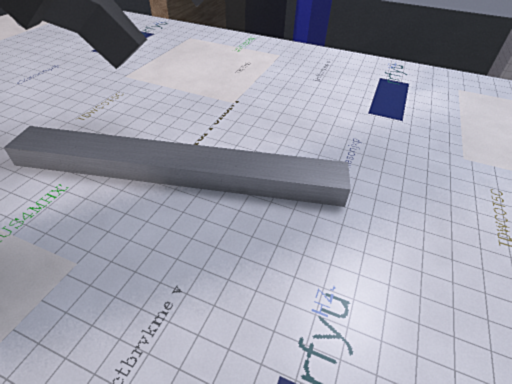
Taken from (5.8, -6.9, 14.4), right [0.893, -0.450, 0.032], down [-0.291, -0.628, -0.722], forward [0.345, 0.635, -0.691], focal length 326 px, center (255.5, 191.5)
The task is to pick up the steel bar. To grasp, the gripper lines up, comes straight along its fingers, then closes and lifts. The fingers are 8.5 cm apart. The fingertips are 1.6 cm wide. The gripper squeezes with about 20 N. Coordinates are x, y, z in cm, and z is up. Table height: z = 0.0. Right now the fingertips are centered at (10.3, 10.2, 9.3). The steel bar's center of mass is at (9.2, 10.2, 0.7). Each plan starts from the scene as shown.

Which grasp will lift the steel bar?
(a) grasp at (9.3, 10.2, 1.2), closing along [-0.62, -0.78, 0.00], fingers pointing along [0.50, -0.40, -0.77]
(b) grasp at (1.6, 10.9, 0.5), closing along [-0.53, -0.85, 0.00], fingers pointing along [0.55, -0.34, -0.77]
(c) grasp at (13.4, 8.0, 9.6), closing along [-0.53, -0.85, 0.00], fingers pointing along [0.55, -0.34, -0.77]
(a)
